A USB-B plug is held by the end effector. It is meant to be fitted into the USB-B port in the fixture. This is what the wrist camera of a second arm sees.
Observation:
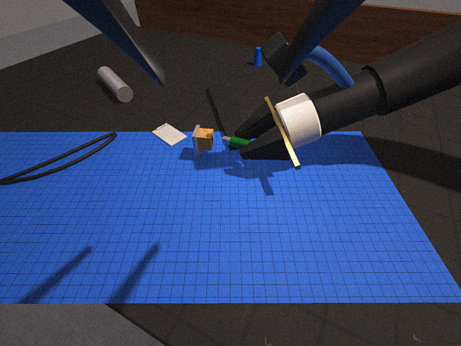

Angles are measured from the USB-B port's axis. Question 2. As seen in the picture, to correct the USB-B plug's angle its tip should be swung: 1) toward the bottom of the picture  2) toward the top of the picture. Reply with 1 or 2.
1
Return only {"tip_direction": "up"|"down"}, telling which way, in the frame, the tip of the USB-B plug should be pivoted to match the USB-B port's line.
{"tip_direction": "down"}
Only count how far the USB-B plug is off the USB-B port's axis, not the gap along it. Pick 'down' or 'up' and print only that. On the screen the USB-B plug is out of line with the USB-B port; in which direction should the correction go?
down
